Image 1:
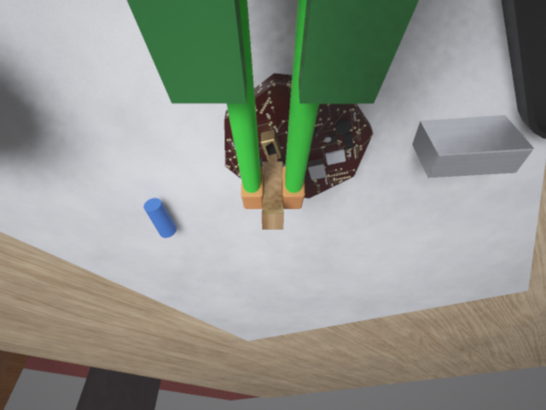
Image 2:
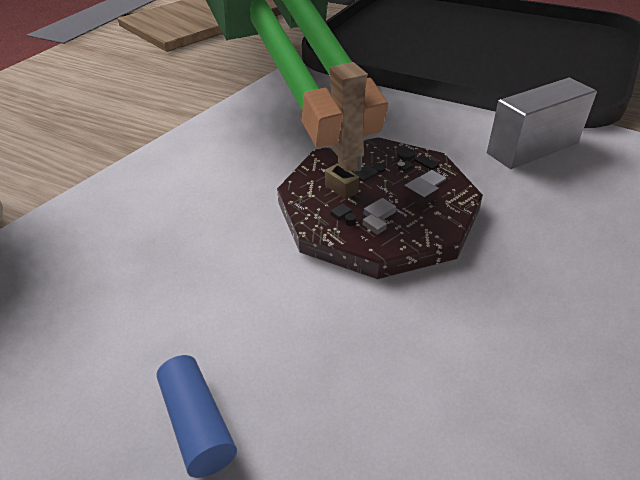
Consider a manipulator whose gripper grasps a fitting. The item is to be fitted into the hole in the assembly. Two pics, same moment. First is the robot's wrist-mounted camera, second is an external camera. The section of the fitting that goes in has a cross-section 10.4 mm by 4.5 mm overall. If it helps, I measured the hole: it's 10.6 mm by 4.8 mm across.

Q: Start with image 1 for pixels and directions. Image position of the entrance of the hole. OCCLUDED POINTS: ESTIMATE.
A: (271, 150)

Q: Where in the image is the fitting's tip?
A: (272, 160)

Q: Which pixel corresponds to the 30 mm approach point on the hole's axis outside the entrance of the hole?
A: (271, 193)

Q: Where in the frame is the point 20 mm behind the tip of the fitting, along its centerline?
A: (272, 189)

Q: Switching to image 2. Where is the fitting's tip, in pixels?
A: (346, 165)

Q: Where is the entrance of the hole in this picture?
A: (341, 172)

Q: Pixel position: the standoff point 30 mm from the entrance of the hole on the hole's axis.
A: (342, 105)

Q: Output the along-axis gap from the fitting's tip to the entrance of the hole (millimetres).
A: 4.8

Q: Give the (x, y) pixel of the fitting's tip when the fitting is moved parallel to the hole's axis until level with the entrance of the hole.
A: (346, 175)

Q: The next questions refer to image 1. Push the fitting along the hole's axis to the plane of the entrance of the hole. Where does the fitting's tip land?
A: (272, 154)

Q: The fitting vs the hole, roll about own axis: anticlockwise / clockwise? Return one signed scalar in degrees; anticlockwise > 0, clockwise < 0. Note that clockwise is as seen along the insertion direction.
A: -16

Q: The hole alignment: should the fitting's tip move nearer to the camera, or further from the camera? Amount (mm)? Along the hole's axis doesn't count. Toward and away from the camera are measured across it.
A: 2.6 mm nearer

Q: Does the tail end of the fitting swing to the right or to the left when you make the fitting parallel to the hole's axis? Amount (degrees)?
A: 0 deg
